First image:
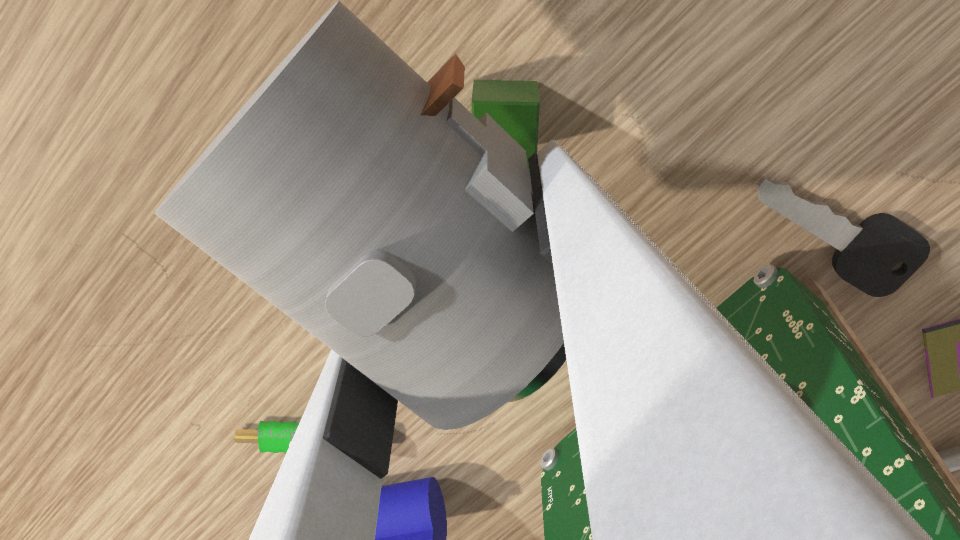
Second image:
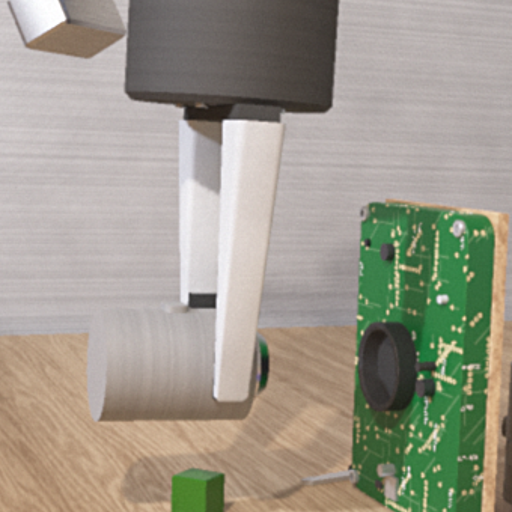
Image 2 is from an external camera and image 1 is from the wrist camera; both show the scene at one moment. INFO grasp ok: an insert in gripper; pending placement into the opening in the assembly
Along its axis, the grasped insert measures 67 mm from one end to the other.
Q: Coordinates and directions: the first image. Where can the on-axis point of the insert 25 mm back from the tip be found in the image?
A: (438, 268)
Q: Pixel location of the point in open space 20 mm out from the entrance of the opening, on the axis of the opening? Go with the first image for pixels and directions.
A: (620, 445)
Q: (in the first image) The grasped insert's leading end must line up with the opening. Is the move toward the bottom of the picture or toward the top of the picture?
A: down
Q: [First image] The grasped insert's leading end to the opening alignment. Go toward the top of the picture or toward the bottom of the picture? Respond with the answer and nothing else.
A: down
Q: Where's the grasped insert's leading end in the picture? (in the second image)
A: (261, 364)
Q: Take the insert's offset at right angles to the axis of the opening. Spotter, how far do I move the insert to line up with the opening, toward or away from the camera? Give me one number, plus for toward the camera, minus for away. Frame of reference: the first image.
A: -5.1 mm
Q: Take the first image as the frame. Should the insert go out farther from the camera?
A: Yes
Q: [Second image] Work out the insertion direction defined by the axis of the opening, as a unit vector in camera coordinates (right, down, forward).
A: [0.89, 0.00, 0.45]
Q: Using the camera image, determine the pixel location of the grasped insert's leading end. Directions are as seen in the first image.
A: (535, 350)
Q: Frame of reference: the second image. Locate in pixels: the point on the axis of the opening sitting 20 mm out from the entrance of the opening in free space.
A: (333, 369)
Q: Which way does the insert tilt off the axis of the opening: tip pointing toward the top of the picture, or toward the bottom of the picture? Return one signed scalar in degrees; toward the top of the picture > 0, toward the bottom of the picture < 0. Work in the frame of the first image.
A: -4
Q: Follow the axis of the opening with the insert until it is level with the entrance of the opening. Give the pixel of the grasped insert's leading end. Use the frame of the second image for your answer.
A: (369, 358)
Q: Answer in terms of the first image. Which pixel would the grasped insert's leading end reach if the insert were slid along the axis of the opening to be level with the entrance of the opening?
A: (715, 482)
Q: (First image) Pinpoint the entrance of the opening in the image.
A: (688, 494)
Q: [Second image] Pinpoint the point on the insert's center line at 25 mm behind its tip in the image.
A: (201, 364)
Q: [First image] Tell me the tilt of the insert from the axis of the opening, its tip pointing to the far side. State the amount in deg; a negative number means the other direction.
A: 4
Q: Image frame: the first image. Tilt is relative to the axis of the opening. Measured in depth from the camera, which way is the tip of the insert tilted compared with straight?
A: Away from the camera
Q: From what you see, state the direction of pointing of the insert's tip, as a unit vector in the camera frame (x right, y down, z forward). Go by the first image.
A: [0.71, 0.61, 0.35]
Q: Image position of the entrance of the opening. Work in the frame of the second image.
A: (376, 366)
